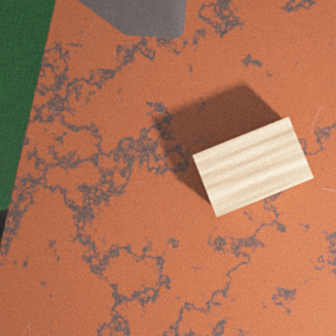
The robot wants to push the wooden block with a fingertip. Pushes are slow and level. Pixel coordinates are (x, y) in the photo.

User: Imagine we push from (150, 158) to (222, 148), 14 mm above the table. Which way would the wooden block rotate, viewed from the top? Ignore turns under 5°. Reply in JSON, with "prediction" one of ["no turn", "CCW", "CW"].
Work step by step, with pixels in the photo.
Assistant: In the photo, it goes mostly right.
The center of mass is at (253, 166).
The push's line passes above the center of mass.
Pushing right, above the center of mass, turns it clockwise.
Answer: {"prediction": "CW"}
